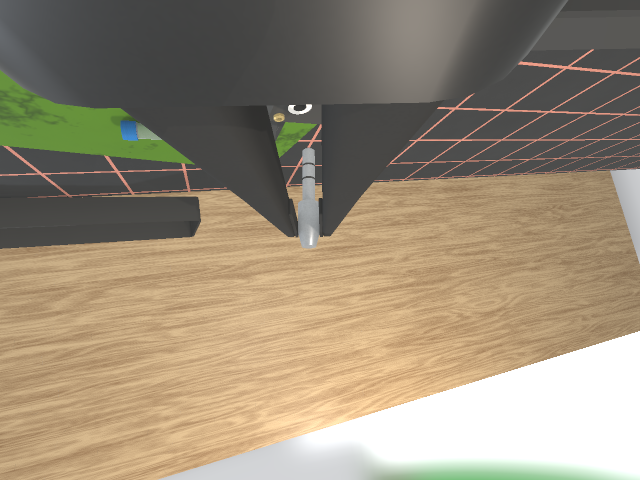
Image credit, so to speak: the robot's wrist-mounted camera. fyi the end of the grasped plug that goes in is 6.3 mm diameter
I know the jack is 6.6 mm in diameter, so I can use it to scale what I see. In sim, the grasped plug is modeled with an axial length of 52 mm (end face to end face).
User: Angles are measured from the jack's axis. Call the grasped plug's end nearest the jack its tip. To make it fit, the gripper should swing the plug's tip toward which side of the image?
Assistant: Left
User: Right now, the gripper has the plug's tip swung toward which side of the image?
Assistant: Right
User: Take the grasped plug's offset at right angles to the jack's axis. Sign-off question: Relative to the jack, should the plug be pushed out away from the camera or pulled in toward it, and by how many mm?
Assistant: In toward the camera, 12.2 mm
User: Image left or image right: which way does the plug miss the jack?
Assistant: Image right
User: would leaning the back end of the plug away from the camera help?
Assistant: yes
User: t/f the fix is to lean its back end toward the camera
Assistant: false
